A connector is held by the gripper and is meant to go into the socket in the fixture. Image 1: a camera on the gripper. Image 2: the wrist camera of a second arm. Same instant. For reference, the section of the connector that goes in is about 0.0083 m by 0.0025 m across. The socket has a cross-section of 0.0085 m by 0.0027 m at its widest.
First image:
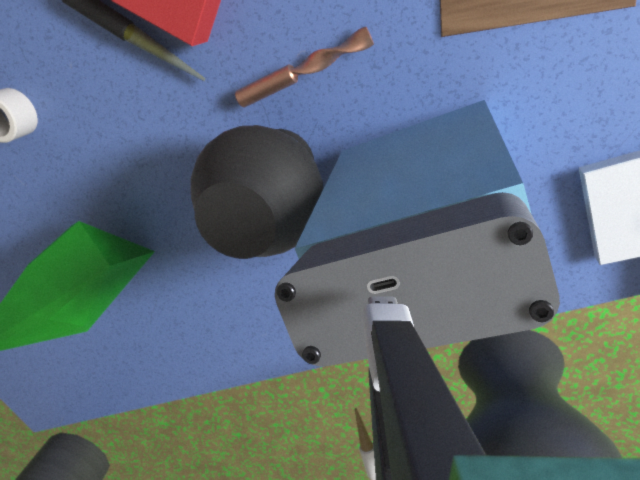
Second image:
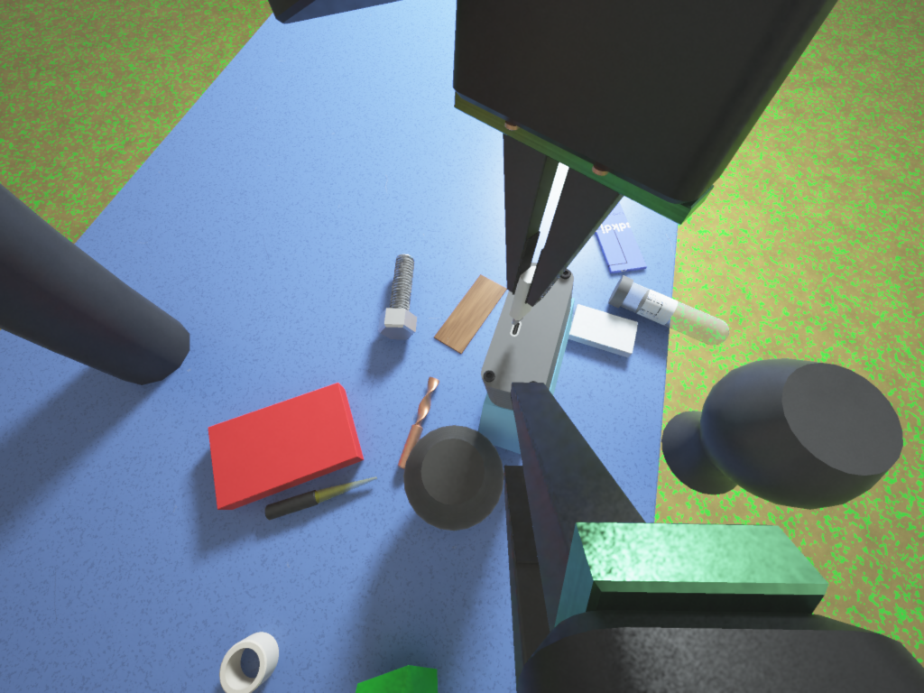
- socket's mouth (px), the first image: x=383, y=284
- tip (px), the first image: x=382, y=299
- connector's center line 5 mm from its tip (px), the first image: x=384, y=309
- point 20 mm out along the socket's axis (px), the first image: x=372, y=314
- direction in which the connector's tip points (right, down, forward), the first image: [0.00, -0.43, 0.90]
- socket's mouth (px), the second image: x=515, y=328
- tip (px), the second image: x=517, y=320
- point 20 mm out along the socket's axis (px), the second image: x=513, y=308
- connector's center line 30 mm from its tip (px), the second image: x=529, y=280
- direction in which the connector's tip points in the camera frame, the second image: [-0.08, 0.57, 0.82]
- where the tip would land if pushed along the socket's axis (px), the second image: x=518, y=328
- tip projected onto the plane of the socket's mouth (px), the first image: x=386, y=288
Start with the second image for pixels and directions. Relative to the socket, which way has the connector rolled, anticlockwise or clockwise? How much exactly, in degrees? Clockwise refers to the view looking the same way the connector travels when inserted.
clockwise, 23°
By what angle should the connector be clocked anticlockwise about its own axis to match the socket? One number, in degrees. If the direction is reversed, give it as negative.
23
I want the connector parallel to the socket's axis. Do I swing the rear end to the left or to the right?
left
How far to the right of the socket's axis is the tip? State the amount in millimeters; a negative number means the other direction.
1.4
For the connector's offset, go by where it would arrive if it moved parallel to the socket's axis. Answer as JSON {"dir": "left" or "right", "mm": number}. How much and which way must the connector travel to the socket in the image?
{"dir": "left", "mm": 1.4}
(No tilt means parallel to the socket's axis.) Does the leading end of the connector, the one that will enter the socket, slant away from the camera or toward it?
toward
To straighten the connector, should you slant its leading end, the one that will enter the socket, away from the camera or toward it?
away
